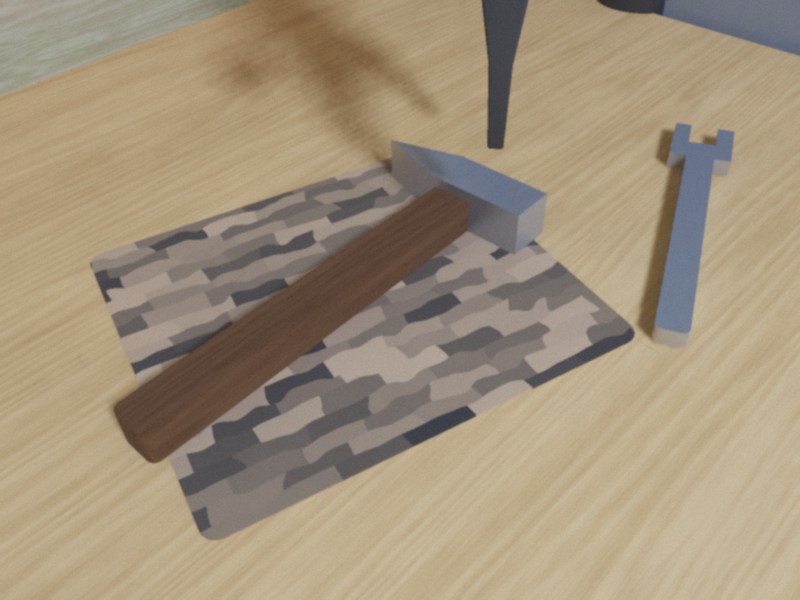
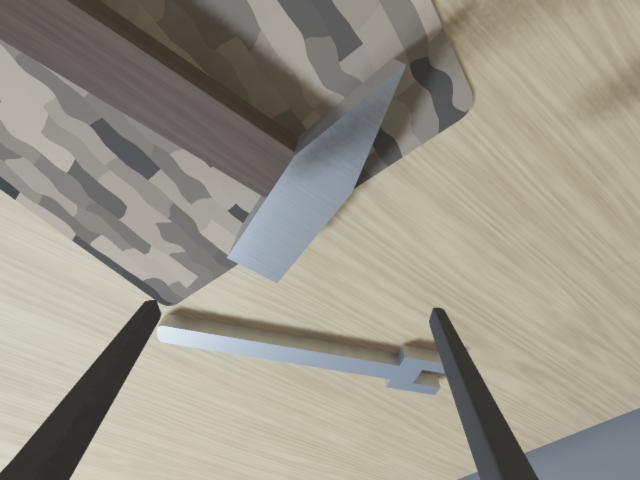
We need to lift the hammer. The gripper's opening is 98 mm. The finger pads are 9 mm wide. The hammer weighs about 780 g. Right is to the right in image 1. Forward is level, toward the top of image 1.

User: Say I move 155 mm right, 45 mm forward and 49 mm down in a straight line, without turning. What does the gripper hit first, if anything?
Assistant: Nothing
